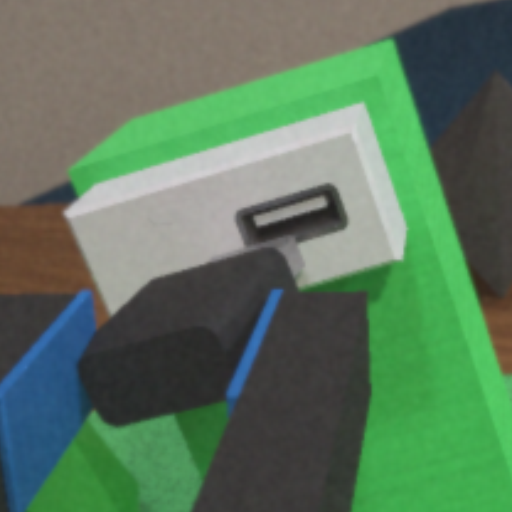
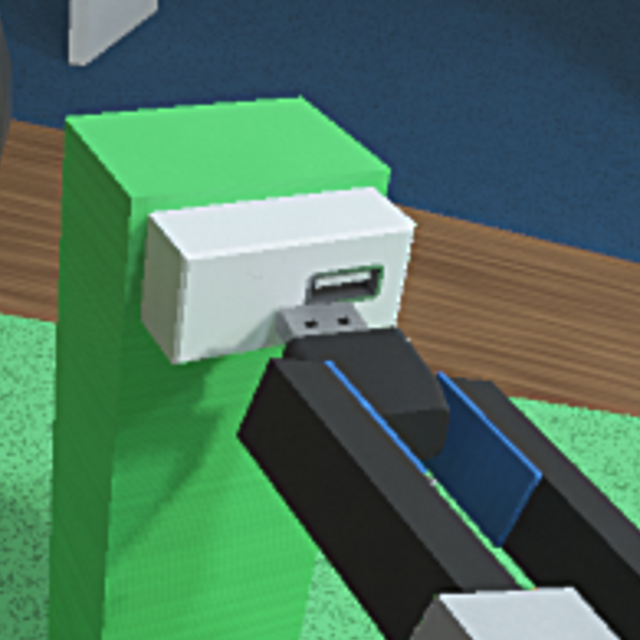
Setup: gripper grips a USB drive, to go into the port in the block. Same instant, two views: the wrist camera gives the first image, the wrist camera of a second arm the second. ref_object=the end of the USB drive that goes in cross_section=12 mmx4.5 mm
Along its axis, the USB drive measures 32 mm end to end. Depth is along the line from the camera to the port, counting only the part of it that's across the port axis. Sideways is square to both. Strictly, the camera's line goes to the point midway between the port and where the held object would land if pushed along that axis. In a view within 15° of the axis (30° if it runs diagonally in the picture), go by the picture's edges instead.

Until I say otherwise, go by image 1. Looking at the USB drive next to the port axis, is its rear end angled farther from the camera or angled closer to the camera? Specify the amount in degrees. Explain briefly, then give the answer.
If it were straight, the USB drive would be seen about 23° from end-on
It's seen about 29° from end-on
Its rear end leans 29 - 23 = 6° farther from the camera, so its leading end points closer to the camera
=> farther, 6°

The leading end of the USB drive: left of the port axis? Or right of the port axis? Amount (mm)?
left, 1.5 mm

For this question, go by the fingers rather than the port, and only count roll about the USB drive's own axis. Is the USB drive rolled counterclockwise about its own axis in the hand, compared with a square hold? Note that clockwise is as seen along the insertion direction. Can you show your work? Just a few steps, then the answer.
Across its leading end, its midline runs from (251, 245) to (264, 276)
Square in the fingers, that would run from (257, 244) to (259, 276)
So it's rolled about 19° counterclockwise
=> yes

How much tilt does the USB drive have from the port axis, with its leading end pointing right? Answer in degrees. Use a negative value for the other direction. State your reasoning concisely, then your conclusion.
Leading end at (258, 260)
30 mm back along its center line: (165, 368)
If it were straight, that would be at (207, 360)
The difference has a component of 35.0 px left
At about 9.77 px/mm, that's 35.0 / 9.77 = 3.6 mm
Its rear end leans asin(3.6 / 30) = 7° that way, so its leading end points right
=> 7

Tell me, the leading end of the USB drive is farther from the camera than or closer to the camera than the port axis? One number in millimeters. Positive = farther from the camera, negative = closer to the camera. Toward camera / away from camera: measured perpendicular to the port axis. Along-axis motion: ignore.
6.6

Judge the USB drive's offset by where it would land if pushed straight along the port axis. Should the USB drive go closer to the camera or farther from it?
Closer
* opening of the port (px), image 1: (291, 219)
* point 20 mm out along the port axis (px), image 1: (265, 275)
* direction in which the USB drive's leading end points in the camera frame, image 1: [0.15, -0.35, 0.93]
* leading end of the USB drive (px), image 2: (313, 315)
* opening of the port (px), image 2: (344, 286)
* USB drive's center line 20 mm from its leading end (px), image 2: (360, 388)
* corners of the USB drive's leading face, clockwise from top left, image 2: (278, 306), (351, 300), (347, 324), (275, 331)
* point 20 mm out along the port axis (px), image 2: (412, 355)
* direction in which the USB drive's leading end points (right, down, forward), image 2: [-0.24, -0.51, 0.82]
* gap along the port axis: 1.3 mm
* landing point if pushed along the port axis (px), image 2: (309, 311)
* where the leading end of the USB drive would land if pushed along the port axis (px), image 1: (260, 257)
